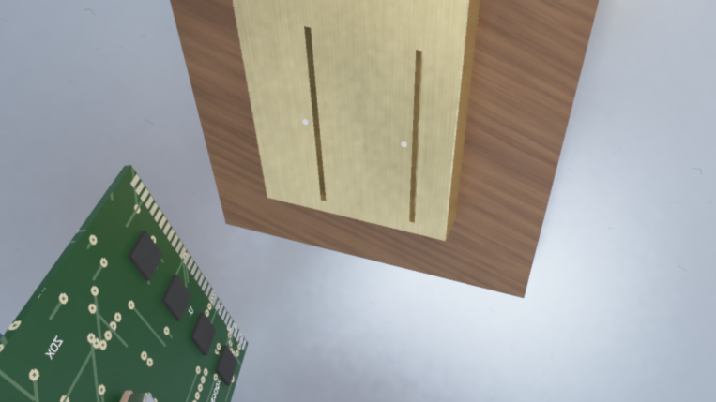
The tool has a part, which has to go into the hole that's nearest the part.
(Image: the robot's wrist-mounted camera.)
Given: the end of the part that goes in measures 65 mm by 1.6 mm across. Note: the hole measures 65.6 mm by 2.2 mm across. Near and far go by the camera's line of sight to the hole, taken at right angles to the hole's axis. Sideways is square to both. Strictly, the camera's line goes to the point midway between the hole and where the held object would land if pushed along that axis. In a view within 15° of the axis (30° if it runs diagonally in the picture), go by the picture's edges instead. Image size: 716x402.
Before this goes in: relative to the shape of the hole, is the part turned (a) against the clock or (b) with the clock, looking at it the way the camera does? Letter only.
a

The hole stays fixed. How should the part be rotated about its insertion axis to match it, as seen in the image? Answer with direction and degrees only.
clockwise 12.7 degrees

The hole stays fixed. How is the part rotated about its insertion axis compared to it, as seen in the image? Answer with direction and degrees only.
counterclockwise 12.7 degrees

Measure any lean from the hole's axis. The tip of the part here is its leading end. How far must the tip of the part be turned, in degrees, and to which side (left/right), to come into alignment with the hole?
13.8 degrees, right

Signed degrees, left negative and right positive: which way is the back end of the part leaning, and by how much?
+13.8°

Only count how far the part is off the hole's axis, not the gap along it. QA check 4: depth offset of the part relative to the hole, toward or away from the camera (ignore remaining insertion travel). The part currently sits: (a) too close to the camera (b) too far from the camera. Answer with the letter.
b

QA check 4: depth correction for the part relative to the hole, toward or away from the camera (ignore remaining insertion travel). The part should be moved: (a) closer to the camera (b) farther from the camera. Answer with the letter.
a
